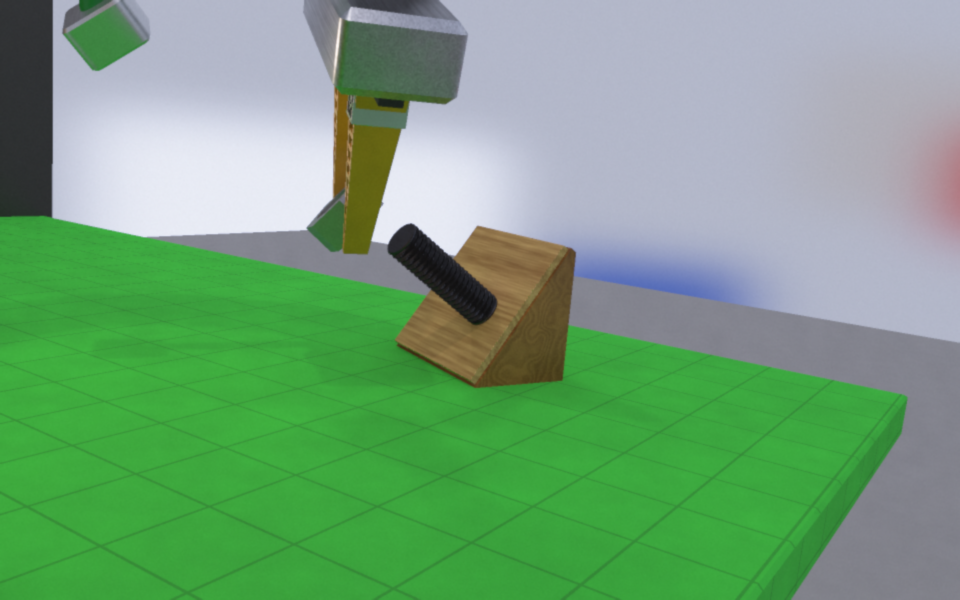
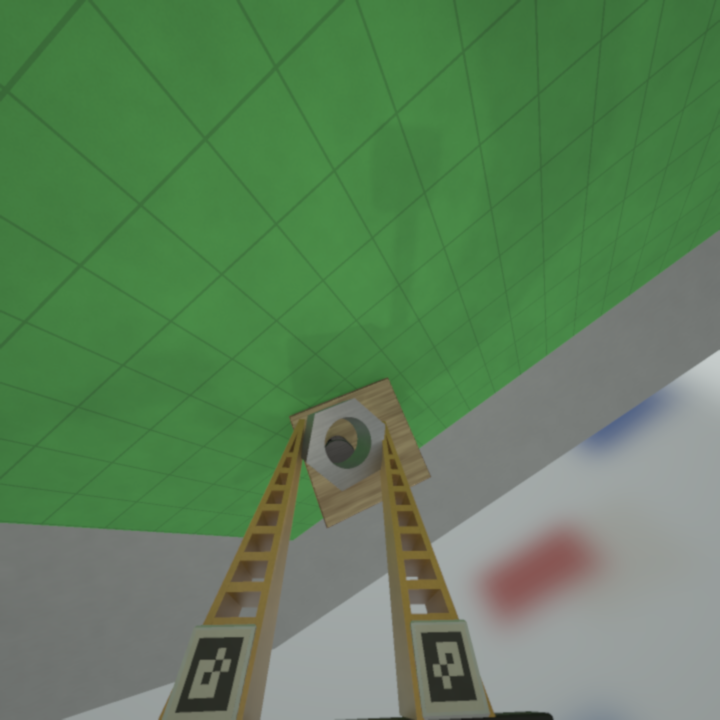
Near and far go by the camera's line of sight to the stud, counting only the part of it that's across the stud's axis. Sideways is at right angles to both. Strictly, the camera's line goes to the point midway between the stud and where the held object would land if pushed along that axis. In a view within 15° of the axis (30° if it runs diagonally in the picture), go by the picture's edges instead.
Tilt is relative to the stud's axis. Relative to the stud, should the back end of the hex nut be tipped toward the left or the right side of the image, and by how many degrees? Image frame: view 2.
Toward the left side, 16 degrees

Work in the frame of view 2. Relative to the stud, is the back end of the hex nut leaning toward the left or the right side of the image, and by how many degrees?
Toward the right side, 16 degrees

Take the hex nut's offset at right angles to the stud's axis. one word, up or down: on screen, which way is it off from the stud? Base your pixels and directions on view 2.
up

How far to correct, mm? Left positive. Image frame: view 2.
-1.3 mm
